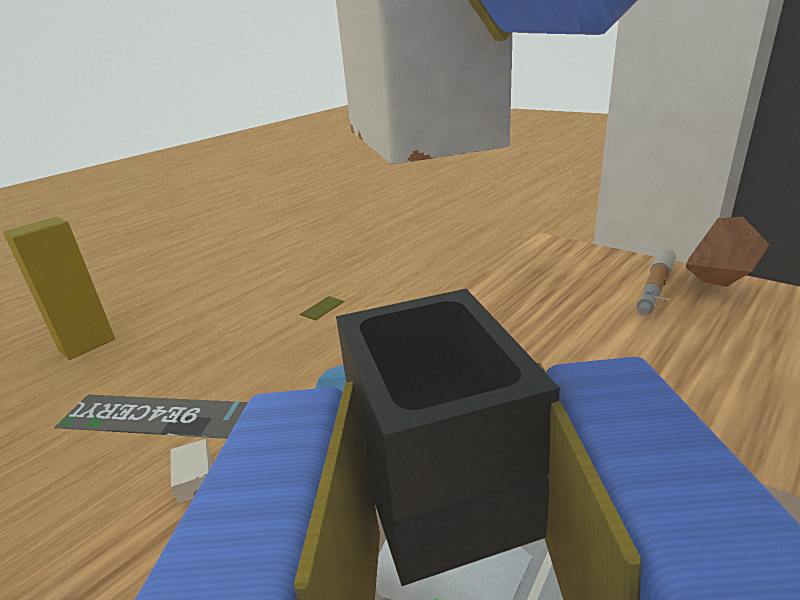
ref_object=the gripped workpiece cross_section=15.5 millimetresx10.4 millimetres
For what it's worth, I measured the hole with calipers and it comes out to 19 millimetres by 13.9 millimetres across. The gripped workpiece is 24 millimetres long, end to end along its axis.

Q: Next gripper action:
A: It's lined up and straight, so push it straight in.

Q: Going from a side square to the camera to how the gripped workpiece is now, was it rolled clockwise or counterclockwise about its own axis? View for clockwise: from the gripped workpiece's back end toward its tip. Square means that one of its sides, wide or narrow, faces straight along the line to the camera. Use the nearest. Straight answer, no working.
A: Counterclockwise

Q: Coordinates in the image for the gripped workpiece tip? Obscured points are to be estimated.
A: (422, 137)

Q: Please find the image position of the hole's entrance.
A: (433, 347)

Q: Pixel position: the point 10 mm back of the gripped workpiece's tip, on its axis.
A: (415, 14)

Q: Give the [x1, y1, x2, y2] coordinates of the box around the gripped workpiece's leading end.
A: [349, 118, 512, 165]

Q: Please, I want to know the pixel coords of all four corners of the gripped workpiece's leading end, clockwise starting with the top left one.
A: (349, 131), (444, 118), (512, 146), (391, 165)

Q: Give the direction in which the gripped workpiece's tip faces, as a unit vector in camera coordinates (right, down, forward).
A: [0.07, 0.87, 0.49]

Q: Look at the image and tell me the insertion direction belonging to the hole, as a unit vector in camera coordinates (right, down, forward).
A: [0.07, 0.87, 0.49]

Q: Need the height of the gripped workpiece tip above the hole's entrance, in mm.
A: 23.3 mm

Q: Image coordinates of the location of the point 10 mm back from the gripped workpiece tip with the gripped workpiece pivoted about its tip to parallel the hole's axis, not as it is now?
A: (415, 14)

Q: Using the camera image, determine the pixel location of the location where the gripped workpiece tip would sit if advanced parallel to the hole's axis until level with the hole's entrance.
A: (433, 347)
